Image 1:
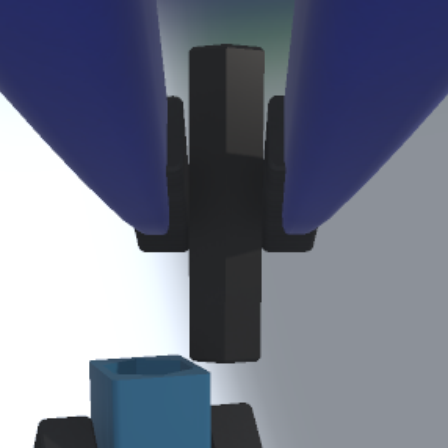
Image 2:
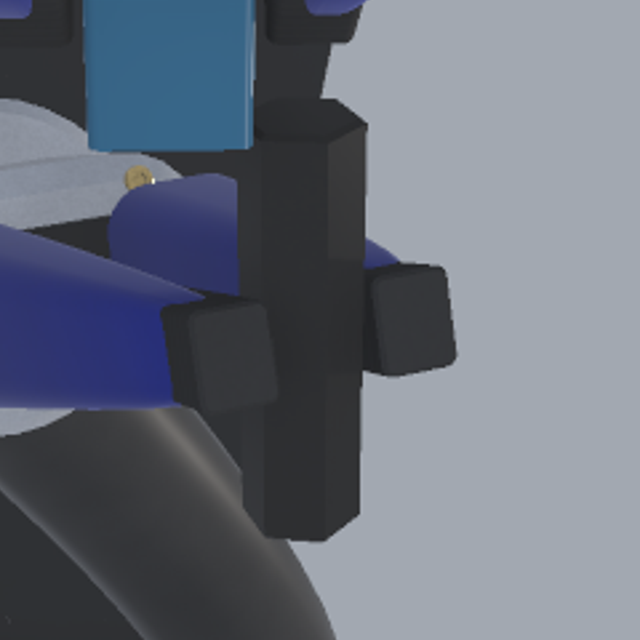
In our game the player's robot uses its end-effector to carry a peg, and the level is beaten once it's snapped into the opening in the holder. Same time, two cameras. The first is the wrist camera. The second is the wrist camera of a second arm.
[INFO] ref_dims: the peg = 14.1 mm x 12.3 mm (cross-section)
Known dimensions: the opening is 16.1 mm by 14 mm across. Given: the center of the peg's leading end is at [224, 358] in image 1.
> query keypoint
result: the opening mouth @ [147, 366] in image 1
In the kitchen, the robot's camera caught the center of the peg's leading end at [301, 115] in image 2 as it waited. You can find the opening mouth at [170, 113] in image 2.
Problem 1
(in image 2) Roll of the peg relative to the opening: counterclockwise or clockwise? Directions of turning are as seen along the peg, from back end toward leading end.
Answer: Clockwise

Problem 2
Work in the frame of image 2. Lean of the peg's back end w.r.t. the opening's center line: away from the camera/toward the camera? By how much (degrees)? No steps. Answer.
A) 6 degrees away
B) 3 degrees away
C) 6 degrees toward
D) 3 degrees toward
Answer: D

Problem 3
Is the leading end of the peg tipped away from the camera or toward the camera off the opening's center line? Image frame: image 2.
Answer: Away

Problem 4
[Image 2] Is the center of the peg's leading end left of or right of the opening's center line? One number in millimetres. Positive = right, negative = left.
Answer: 14.0

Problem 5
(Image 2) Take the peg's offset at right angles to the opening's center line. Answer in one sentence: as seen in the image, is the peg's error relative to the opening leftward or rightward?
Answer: Its error is rightward.

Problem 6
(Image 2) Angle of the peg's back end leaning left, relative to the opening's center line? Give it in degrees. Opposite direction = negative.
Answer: -2

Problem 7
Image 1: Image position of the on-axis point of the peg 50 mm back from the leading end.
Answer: [226, 57]

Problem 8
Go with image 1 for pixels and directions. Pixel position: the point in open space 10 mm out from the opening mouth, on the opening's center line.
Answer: [146, 308]

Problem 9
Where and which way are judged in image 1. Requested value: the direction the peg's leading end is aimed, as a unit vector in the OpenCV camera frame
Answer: [0.00, 0.98, 0.22]

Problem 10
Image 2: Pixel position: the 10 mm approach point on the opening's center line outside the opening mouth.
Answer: [170, 197]

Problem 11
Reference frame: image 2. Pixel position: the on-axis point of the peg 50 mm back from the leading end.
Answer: [300, 507]

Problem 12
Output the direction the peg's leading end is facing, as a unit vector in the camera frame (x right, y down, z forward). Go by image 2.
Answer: [-0.04, -0.87, -0.49]

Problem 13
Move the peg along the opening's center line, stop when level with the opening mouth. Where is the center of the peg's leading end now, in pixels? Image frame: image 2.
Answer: [301, 111]

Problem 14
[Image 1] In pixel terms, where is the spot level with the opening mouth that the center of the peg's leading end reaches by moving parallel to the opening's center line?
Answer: [224, 361]
